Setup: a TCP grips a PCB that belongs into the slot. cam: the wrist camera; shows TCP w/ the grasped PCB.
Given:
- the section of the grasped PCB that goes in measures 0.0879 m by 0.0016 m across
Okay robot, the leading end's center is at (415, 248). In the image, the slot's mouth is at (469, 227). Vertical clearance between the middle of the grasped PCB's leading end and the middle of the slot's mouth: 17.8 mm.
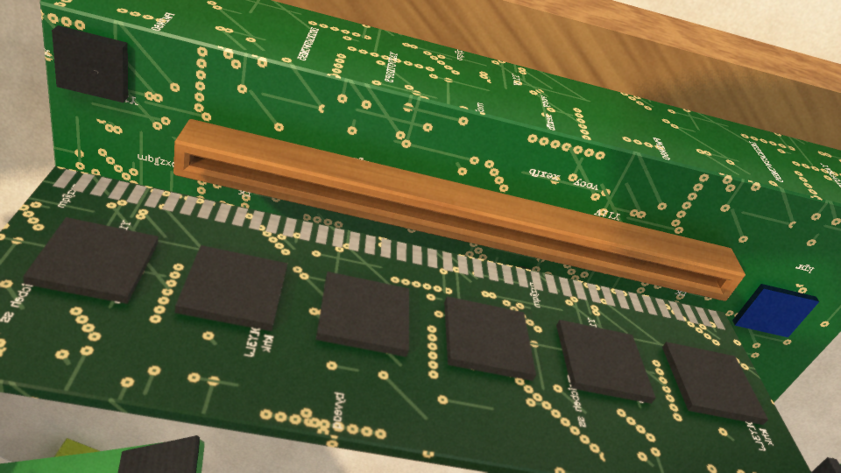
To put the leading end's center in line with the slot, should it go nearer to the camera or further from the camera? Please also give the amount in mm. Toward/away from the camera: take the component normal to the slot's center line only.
9.9 mm further

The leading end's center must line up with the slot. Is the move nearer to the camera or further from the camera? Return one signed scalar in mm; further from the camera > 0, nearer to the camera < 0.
9.9

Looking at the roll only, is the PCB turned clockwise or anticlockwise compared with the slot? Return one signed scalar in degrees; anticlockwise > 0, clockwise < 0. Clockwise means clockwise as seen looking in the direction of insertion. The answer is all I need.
-1.2

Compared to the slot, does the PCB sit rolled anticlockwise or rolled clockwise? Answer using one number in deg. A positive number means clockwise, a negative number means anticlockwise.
1.2

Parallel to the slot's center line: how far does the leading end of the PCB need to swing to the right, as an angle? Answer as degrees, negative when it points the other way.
2.6

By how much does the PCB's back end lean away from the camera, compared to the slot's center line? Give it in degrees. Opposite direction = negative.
-0.9

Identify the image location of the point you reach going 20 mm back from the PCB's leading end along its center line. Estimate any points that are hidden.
(416, 367)

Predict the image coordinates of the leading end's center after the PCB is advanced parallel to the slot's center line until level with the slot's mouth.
(420, 174)
